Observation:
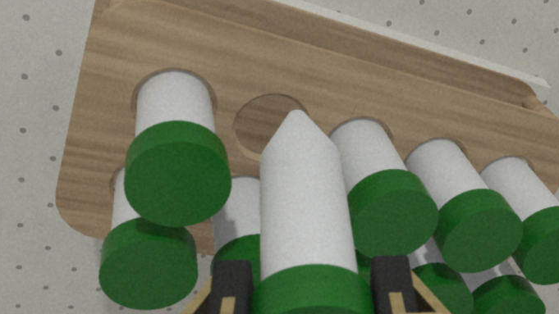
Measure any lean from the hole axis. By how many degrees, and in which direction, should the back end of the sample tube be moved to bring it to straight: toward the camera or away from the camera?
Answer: 6°, toward the camera
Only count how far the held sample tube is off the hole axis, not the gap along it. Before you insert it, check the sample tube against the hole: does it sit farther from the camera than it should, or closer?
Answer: Closer
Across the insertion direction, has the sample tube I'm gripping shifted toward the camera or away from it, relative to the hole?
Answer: It has shifted toward the camera.
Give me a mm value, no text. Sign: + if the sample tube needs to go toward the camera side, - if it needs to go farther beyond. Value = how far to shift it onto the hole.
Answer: -7.8
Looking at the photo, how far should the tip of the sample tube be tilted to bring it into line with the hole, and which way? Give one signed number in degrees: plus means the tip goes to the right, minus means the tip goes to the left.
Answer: -10°
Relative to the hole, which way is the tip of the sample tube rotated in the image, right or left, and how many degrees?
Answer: Right, 10 degrees
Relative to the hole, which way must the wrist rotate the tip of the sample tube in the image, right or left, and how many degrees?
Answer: Left, 10 degrees
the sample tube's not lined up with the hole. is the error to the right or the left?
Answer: to the right
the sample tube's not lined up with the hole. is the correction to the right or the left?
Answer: to the left
